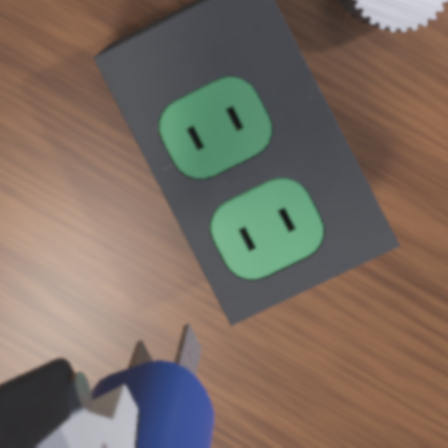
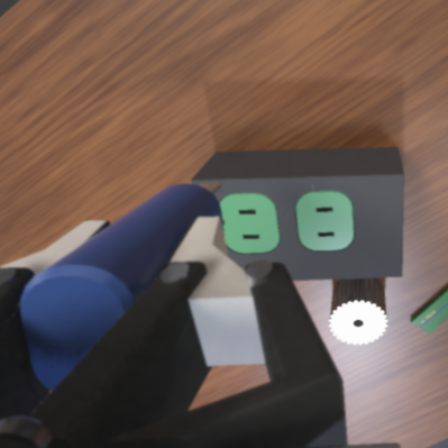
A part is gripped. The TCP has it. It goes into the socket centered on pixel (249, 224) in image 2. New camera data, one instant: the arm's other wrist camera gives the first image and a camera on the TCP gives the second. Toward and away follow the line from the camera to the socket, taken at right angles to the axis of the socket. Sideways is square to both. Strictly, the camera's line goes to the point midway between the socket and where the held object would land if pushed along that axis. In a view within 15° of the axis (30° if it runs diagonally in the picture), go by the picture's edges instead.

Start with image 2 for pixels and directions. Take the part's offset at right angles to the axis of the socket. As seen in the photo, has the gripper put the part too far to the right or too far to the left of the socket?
It has put it too far to the left.
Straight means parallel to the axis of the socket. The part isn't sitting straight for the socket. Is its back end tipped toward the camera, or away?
Toward
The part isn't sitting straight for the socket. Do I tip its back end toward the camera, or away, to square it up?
Away
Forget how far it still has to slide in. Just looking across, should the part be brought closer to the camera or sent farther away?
farther away
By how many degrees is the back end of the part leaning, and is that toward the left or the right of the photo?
5°, toward the left.
